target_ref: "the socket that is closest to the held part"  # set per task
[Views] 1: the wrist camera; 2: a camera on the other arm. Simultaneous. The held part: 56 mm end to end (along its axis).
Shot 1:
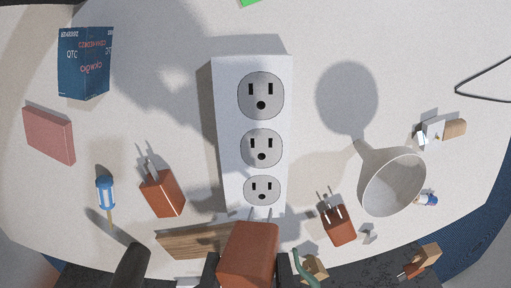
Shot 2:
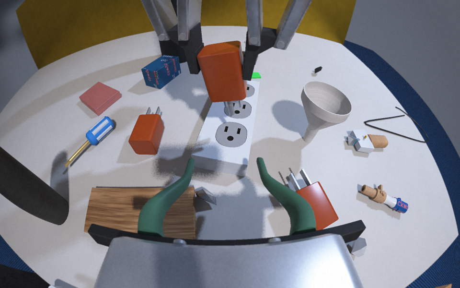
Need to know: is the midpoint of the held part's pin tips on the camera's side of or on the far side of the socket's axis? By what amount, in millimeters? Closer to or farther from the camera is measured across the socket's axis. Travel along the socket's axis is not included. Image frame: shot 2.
Far side, 2 mm
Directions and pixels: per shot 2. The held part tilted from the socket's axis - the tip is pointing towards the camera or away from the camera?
Towards
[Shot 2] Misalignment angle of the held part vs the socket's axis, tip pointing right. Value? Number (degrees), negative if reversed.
11.6
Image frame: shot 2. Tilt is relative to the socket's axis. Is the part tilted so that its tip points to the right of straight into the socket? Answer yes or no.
yes
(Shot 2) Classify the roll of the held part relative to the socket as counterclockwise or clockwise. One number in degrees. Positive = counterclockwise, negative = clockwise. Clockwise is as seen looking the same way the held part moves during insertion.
4.5
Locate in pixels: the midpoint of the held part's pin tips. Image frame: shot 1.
[262, 215]
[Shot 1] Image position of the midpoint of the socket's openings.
[261, 191]
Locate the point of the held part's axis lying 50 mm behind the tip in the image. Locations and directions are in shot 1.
[245, 277]
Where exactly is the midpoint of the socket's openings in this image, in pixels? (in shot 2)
[231, 133]
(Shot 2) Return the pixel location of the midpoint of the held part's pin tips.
[232, 109]
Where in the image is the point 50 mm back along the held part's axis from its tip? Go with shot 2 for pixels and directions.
[221, 55]
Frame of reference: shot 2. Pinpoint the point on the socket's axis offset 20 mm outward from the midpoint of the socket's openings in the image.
[232, 119]
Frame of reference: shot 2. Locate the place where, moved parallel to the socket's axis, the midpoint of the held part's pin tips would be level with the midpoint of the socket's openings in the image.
[231, 132]
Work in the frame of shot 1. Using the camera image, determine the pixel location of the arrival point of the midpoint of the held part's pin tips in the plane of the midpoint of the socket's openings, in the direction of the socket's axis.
[261, 189]
